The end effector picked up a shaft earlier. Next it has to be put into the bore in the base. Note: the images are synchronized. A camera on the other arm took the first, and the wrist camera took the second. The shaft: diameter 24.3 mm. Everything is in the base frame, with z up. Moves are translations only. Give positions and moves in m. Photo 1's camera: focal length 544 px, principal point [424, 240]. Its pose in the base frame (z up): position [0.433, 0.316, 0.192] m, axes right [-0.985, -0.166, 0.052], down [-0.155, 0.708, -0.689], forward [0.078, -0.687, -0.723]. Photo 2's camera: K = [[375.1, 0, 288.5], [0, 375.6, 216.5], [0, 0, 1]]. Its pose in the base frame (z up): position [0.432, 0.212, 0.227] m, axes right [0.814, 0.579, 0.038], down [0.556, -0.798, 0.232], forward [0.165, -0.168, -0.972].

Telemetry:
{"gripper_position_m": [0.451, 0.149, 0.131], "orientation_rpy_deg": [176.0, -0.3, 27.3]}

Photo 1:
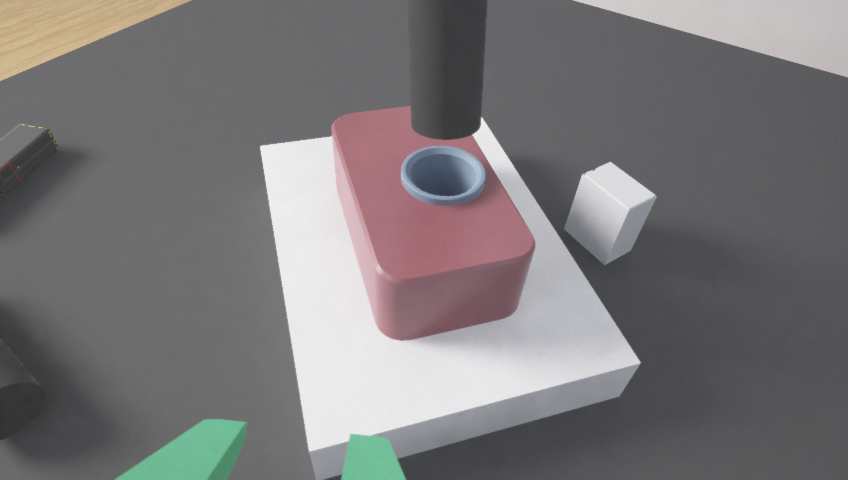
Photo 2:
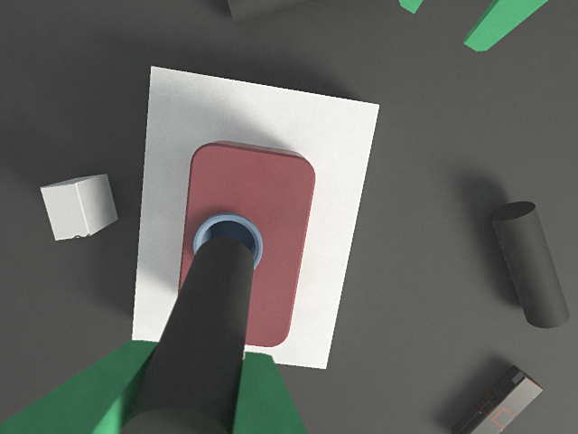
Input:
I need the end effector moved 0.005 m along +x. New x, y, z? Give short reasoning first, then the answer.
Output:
Now at [0.451, 0.149, 0.131]
Move by [0.005, 0.000, 0.000]
x: 0.451 + 0.005 = 0.456
y: 0.149 + 0.000 = 0.149
z: 0.131 + 0.000 = 0.131
So: [0.456, 0.149, 0.131]
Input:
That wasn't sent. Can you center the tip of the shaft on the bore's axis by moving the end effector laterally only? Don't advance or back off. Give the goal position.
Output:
[0.450, 0.148, 0.131]
